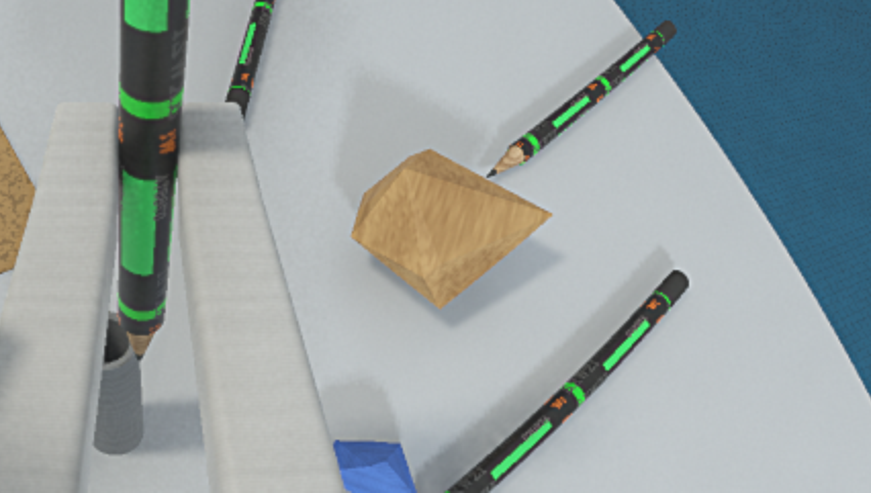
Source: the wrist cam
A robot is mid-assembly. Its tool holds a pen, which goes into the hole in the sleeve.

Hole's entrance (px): [103, 339]
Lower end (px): [139, 359]
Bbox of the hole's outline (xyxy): [77, 317, 129, 361]
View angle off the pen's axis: 28°
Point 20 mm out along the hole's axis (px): [98, 295]
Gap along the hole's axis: 17 mm
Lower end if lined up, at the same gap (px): [99, 302]
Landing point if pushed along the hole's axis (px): [141, 393]

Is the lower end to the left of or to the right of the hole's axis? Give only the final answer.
Right

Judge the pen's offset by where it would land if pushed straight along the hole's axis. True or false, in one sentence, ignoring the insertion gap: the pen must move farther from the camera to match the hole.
True, it must move farther from the camera.

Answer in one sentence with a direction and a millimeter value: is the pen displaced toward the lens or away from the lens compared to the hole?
It is displaced 15 mm toward the lens.
